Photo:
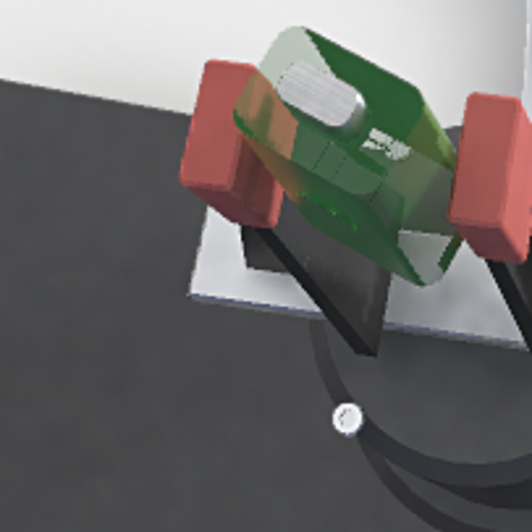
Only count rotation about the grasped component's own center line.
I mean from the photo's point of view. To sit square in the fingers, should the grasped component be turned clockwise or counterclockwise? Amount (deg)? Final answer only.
counterclockwise, 20°
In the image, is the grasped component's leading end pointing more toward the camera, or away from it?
toward
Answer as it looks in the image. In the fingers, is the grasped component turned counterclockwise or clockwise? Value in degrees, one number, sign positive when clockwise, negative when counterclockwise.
20
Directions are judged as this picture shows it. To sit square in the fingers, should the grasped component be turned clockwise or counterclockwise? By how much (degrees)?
counterclockwise, 20°
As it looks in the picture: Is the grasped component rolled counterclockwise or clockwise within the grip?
clockwise
